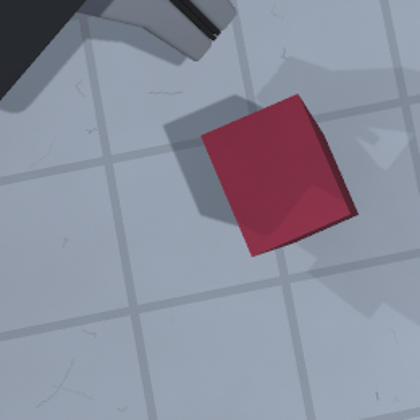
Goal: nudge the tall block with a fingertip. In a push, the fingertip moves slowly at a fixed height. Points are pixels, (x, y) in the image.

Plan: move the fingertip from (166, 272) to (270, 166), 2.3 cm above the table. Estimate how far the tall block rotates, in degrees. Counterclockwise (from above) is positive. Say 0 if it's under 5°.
-46
